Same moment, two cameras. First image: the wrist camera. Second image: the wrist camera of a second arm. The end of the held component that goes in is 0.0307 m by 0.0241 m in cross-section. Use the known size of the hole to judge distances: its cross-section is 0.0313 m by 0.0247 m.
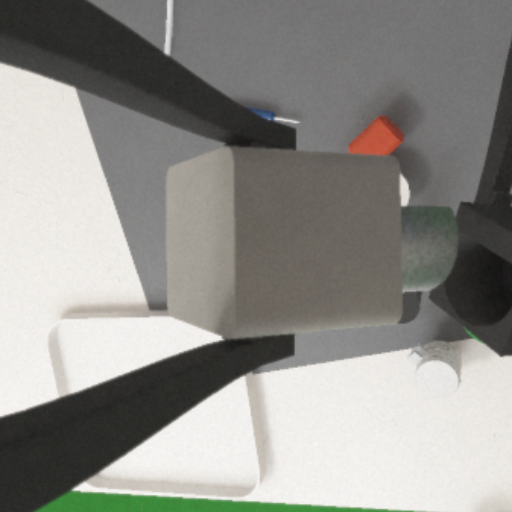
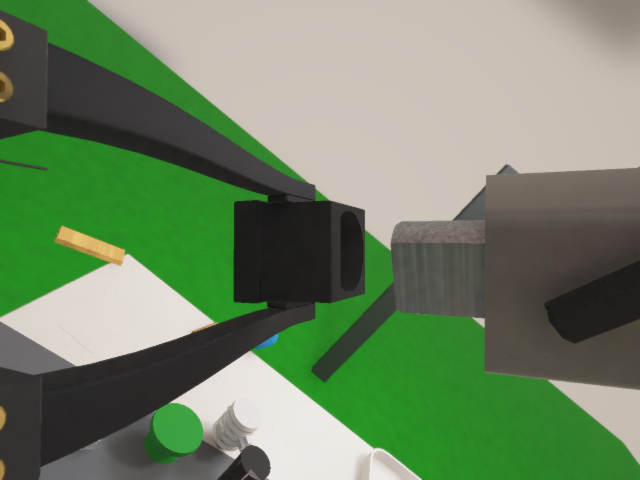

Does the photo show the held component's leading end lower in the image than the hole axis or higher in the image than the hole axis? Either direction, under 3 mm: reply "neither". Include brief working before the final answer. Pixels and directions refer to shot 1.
Tip at (424, 238), hole at (478, 275)
Gap along the axis ≈ 21.3 mm
Pushed straight in, it lands at (477, 240)
Its miss has a component of 34.8 px toward the top of the picture
Scale that way ≈ 3.24 px/mm
Offset = 34.8 / 3.24 = 10.7 mm
=> higher

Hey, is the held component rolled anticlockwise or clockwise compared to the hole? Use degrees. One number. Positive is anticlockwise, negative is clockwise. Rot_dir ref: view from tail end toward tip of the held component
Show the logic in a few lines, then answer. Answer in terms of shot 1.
Across its tip, its midline runs from (424, 199) to (425, 277)
Matched to the hole, that would run from (434, 201) to (415, 272)
So it's rolled about 24° anticlockwise
=> 24

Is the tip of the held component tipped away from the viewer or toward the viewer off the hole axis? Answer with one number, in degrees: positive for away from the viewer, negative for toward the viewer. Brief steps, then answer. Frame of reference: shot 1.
Tip at (424, 238)
50 mm back along its center line: (270, 240)
If it were straight, that would be at (273, 230)
The difference has a component of 3.7 px away from the viewer
At about 1.79 px/mm, that's 3.7 / 1.79 = 2.1 mm
Its tail end leans asin(2.1 / 50) = 2° that way, so its tip points toward the viewer
=> -2

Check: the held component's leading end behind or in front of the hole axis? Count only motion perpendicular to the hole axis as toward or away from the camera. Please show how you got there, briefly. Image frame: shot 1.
Shot 1: tip at (424, 238), hole at (478, 275)
Shot 2: tip at (398, 266), hole at (349, 251)
Let g be the gap along the axis, d the offset away from shot 1's camera, and s the offset downward in shot 1
s ≈ -10.7 mm
In shot 1 it looks 15.1 mm out along the axis: 0.7 g + 0.71 d + 0.03 s = 15.1
In shot 2 it looks 5.0 mm across the axis (down is positive): 0.91 d - 0.41 s = 5.0
Solving: g = 21.3 mm, d = 0.7 mm
=> behind

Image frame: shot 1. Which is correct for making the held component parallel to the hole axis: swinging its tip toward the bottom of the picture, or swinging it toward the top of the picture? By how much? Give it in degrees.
down, 3 degrees
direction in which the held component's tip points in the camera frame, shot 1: [0.89, 0.00, 0.46]
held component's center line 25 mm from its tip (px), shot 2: (477, 268)
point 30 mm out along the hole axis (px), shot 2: (429, 251)
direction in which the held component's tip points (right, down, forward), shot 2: [-0.93, -0.01, 0.37]
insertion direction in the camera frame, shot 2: [-0.90, 0.01, 0.43]
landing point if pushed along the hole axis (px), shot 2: (340, 265)
